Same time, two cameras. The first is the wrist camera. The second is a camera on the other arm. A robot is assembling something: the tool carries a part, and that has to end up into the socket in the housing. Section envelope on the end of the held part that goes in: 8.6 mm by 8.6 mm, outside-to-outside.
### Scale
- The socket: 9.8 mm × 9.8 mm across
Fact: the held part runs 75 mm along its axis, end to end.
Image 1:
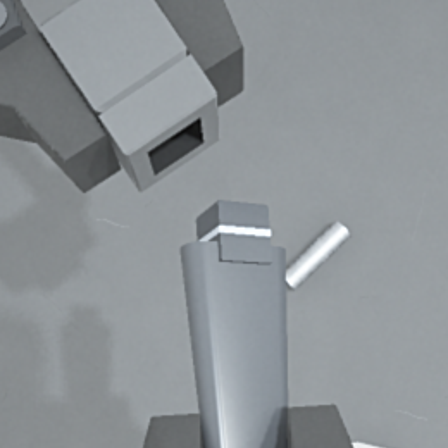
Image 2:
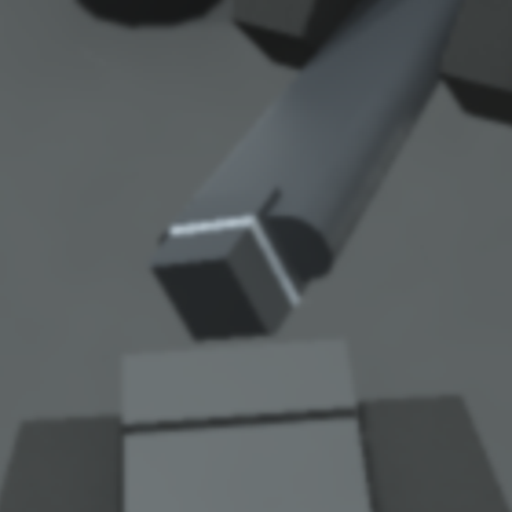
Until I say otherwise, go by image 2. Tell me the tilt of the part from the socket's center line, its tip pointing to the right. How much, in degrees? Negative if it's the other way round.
-30

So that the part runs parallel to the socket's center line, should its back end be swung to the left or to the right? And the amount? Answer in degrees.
Left, 30 deg

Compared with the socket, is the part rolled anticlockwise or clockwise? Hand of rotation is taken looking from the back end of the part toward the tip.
Clockwise

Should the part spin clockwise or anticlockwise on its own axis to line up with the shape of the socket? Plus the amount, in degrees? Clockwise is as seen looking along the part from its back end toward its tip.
Anticlockwise, 27 deg

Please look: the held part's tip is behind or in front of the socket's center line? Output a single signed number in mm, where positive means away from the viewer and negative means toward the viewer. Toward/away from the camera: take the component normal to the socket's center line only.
0.0
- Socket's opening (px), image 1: [176, 147]
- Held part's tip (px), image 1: [231, 210]
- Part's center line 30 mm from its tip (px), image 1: [243, 401]
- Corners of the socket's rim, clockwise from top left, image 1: [147, 152], [200, 116], [204, 142], [154, 176]
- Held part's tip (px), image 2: [209, 301]
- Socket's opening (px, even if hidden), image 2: [237, 418]
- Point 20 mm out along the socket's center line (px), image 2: [223, 243]
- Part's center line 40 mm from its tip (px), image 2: [401, 32]
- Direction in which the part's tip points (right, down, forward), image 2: [-0.46, 0.70, -0.55]
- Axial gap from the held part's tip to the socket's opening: 13.1 mm
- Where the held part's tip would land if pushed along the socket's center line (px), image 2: [218, 419]
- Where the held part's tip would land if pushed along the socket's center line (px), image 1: [184, 142]

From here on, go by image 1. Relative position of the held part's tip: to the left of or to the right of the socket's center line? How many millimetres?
Right, 1.5 mm

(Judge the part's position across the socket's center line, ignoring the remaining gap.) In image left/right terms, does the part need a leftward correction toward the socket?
Yes
